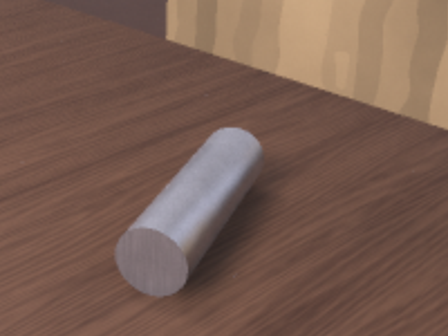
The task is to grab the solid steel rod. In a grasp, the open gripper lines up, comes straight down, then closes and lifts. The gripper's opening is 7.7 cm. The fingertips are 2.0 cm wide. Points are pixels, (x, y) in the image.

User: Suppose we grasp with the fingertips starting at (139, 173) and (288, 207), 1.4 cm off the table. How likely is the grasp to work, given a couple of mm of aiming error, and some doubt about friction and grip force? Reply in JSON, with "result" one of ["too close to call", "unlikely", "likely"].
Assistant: {"result": "likely"}
